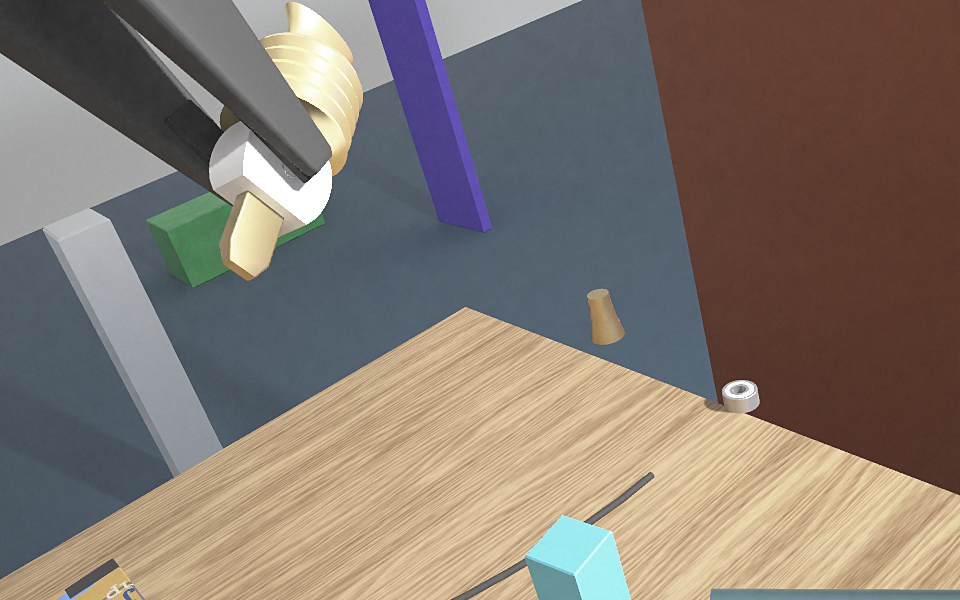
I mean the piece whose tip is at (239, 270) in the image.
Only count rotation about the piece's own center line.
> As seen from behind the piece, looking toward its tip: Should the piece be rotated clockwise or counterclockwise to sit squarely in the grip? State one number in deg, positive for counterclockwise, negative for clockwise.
-9.9
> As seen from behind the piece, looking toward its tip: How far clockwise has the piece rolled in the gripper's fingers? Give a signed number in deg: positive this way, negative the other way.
-9.9
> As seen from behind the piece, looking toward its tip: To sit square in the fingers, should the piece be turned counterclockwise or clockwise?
clockwise
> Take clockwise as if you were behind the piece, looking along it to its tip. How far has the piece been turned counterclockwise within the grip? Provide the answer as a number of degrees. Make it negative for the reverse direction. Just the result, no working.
9.9
